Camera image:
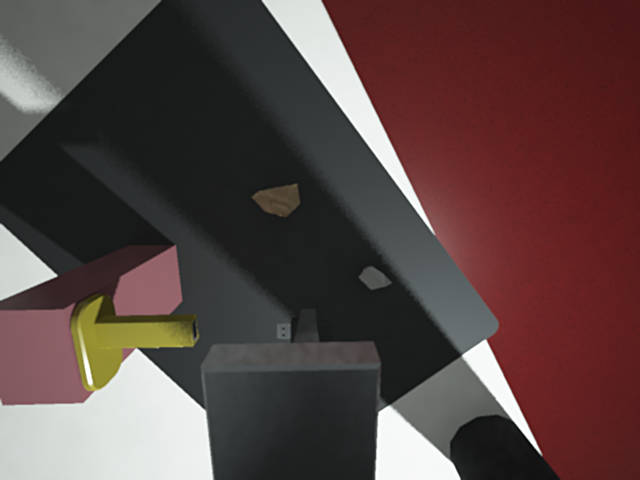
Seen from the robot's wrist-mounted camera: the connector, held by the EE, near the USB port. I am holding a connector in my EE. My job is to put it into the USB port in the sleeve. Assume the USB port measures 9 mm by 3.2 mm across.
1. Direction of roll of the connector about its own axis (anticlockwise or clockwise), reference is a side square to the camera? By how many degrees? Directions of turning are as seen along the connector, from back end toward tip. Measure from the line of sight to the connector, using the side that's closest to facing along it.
30 deg anticlockwise
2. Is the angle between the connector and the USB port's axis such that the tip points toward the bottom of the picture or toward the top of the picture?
Up
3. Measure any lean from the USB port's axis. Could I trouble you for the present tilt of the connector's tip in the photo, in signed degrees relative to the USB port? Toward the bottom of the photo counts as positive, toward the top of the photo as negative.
-3°
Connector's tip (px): [277, 330]
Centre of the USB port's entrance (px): [194, 330]
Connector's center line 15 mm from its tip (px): [307, 331]
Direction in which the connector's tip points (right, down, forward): [-1.00, -0.03, 0.02]
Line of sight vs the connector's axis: 82 deg
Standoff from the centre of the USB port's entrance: 42.1 mm
